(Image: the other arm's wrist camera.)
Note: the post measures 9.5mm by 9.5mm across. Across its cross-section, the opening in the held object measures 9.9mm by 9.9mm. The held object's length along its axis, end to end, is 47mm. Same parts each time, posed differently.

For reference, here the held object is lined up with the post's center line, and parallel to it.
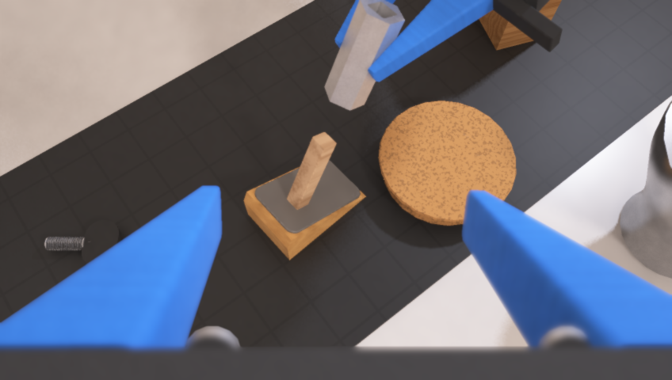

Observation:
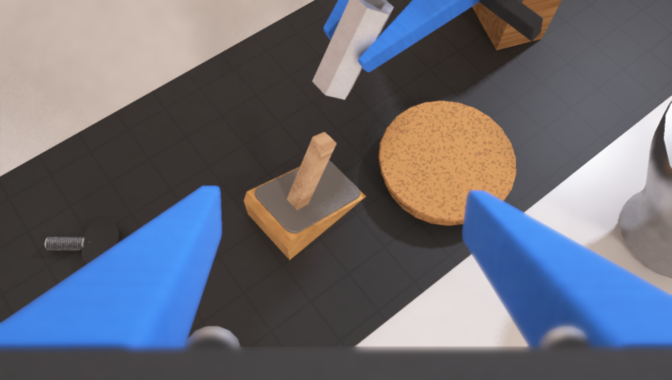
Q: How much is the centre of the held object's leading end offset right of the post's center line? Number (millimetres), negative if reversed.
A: -7

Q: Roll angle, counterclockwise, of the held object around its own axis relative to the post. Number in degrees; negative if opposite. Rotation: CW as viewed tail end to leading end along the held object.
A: 25

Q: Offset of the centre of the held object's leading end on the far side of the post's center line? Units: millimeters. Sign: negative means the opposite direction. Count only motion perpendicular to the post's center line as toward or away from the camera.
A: 7

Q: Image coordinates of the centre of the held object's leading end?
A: [331, 86]

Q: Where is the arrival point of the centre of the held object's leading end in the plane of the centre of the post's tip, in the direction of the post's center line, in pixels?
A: [314, 126]

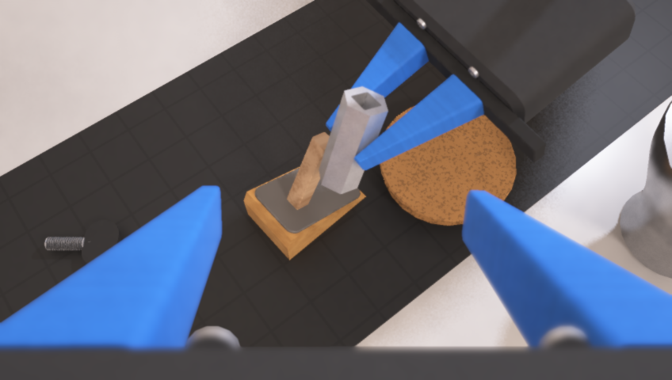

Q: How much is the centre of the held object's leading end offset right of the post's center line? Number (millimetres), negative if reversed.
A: 14

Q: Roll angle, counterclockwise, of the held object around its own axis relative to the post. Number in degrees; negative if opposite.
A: -9

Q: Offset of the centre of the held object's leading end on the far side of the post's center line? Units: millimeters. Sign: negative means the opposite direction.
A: -23

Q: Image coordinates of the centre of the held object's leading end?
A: [337, 179]

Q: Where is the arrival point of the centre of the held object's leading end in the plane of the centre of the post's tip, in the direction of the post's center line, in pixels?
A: [337, 180]

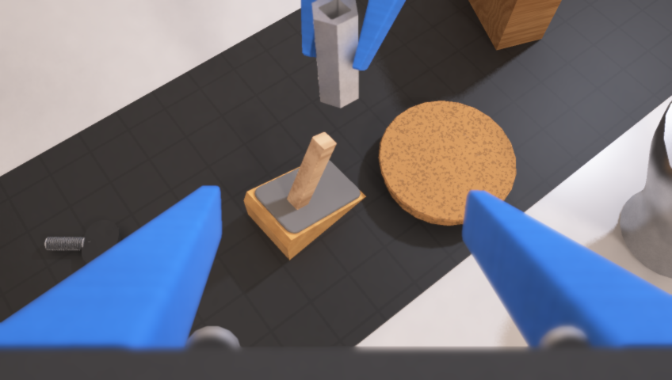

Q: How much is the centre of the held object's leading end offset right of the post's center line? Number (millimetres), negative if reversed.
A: -3

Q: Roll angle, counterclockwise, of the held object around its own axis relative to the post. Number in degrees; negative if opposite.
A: -9

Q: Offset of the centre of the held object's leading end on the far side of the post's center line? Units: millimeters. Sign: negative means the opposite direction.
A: 0

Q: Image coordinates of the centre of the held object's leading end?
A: [338, 92]

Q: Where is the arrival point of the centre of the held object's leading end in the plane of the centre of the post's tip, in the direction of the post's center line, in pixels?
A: [319, 137]

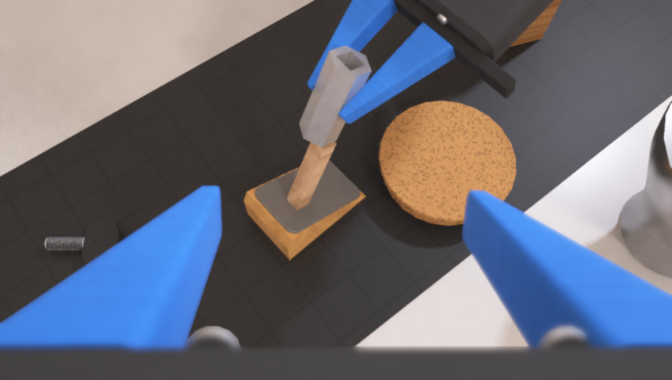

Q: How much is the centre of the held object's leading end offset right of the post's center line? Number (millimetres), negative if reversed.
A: -5

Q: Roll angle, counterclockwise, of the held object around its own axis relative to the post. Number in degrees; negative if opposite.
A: 0

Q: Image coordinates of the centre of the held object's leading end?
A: [317, 132]

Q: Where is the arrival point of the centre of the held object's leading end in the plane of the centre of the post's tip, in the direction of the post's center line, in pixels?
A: [315, 137]

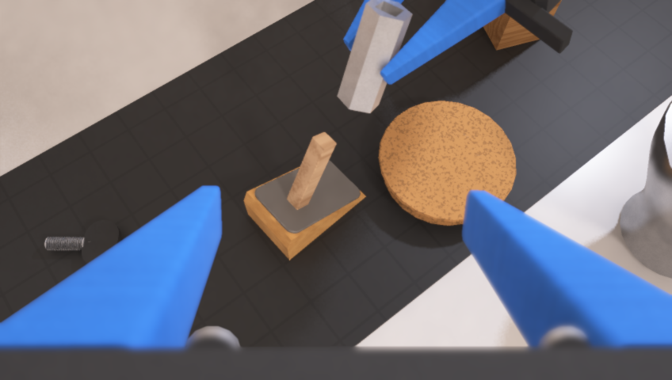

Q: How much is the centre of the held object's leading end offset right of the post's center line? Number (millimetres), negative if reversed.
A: 7

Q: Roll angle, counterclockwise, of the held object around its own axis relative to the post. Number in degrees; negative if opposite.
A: 16

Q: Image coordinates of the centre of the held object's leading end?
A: [358, 100]

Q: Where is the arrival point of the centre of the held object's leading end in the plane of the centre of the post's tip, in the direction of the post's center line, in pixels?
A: [337, 145]

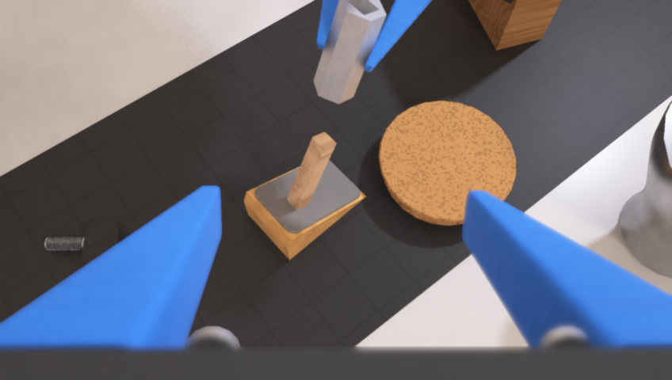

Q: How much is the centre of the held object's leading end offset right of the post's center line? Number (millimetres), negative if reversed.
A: -6

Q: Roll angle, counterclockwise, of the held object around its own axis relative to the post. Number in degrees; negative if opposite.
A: 1

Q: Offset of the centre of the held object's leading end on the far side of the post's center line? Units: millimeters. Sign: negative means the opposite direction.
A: 4

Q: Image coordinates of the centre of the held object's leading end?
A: [333, 89]

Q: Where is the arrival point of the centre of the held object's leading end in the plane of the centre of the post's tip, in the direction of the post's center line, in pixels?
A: [315, 131]

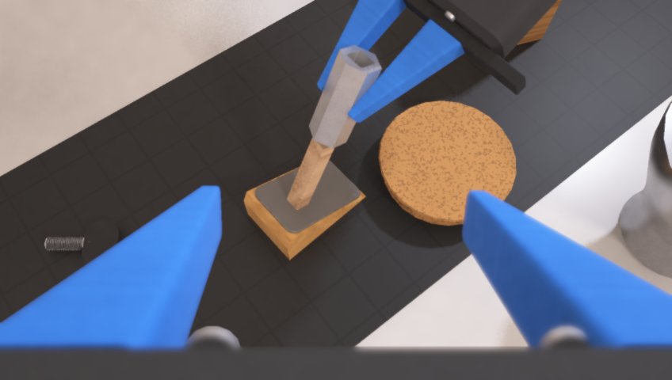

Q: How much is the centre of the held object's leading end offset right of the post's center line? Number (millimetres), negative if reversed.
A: 0

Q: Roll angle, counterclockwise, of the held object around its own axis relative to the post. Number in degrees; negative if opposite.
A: 0

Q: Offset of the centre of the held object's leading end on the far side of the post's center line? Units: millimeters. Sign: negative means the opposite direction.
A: 0

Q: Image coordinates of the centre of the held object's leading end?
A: [327, 134]

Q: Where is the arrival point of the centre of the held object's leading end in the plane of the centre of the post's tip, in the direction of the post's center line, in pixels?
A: [324, 140]
